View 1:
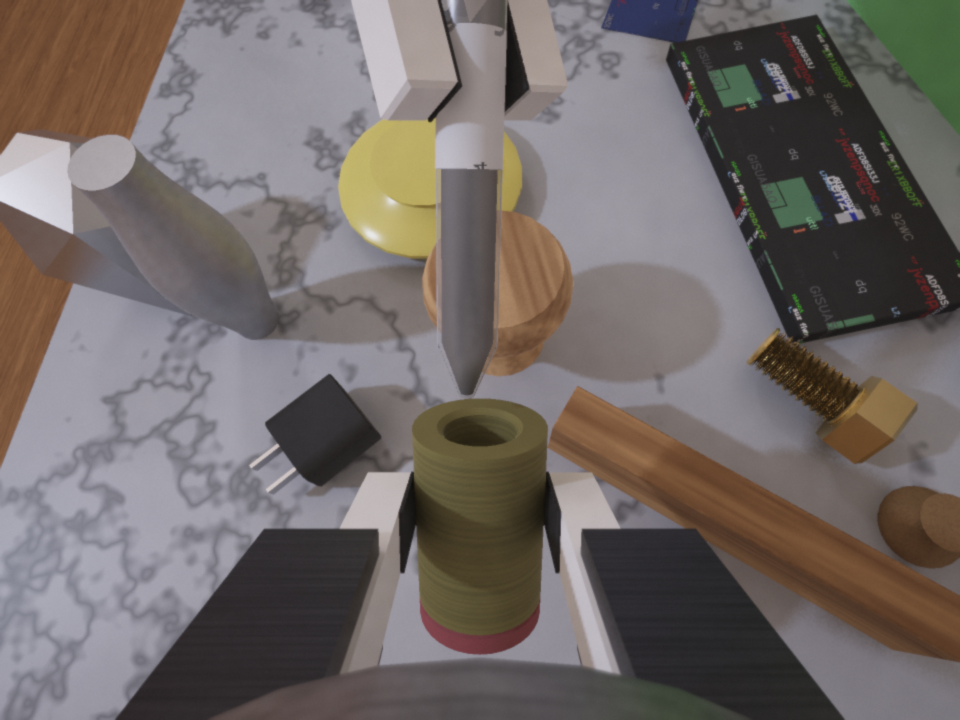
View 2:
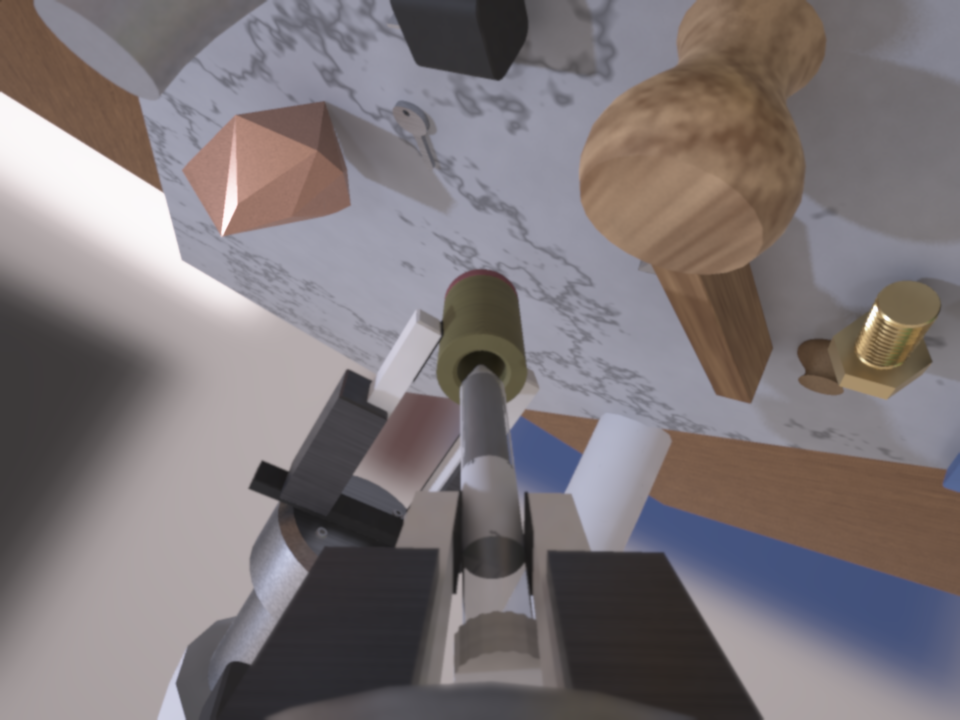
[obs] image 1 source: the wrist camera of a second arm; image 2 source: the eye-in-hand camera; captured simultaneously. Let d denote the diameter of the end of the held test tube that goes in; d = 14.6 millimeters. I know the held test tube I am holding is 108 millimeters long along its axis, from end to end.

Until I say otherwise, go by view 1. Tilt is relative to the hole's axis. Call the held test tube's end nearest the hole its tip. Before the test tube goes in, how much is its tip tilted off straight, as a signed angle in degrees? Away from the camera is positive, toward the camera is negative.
-2°
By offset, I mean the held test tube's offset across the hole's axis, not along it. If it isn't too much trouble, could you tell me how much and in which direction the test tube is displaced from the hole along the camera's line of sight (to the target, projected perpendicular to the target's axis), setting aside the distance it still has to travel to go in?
4.7 mm away from the camera
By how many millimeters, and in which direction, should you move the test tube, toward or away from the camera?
4.7 mm toward the camera
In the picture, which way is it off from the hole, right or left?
left
